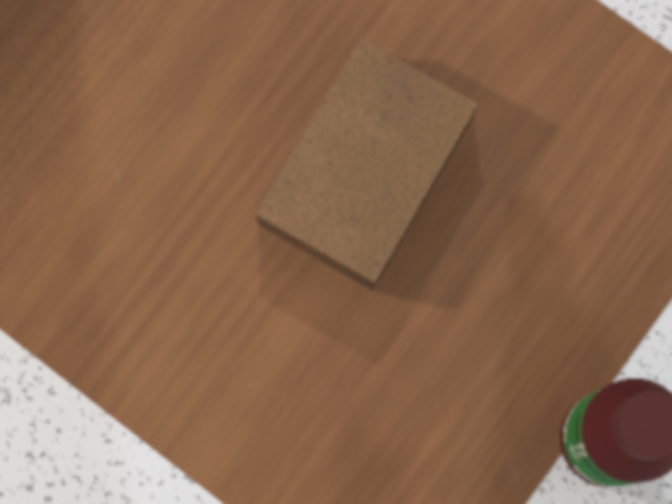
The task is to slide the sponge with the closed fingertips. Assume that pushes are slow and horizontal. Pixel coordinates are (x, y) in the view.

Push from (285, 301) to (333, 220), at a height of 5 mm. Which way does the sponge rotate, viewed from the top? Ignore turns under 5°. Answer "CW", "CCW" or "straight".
straight

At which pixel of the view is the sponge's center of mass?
(366, 165)
